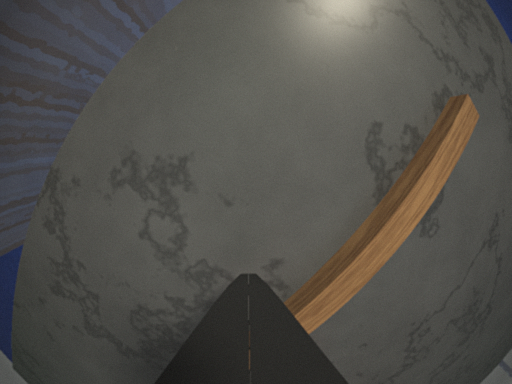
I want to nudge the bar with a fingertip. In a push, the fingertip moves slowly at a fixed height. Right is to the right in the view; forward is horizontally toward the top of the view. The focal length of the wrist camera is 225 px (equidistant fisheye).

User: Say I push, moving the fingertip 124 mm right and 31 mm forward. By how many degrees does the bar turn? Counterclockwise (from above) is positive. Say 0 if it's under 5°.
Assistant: 0

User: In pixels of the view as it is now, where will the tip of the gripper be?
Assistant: (423, 220)

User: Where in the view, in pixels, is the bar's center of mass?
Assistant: (376, 240)

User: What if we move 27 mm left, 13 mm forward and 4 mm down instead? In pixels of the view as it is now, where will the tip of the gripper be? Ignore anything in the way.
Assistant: (202, 254)
